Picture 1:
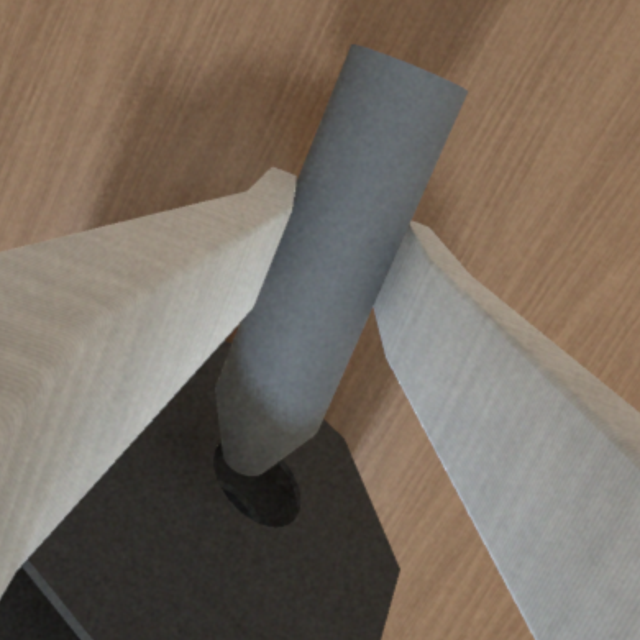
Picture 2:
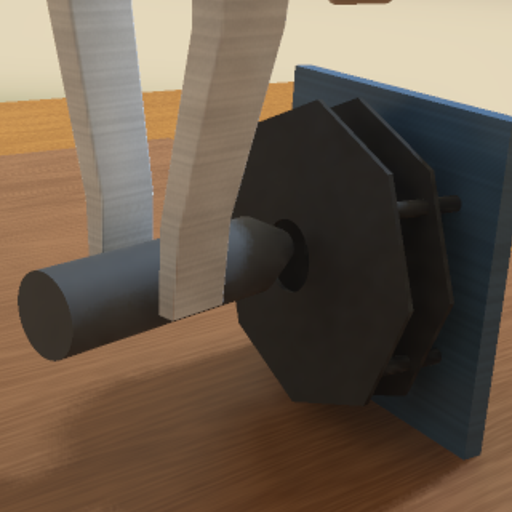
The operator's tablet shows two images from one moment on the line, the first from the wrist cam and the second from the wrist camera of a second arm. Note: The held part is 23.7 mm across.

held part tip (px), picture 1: (245, 457)
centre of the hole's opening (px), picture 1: (258, 477)
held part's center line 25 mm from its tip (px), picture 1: (287, 359)
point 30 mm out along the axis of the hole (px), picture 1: (333, 383)
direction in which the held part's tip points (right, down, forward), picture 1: [-0.37, 0.91, 0.18]
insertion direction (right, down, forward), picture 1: [-0.58, 0.80, 0.17]
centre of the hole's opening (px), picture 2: (287, 255)
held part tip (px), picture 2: (281, 245)
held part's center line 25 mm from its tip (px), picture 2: (224, 262)
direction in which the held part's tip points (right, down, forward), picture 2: [0.70, -0.21, 0.68]
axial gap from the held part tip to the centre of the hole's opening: 8.0 mm
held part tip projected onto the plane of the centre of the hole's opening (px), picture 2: (302, 242)
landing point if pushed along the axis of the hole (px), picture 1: (225, 483)
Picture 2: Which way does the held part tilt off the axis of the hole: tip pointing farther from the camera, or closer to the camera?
farther
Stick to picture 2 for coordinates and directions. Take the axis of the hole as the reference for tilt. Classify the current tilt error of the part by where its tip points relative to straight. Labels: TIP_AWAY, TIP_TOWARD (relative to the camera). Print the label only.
TIP_AWAY
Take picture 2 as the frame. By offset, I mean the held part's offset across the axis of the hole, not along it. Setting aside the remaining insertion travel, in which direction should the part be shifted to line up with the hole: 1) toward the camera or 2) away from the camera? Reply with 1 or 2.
2
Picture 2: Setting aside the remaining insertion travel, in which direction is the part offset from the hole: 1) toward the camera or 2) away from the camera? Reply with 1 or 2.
1
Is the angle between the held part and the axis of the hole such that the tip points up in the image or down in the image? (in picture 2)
up
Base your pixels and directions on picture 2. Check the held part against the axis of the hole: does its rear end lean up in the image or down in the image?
down
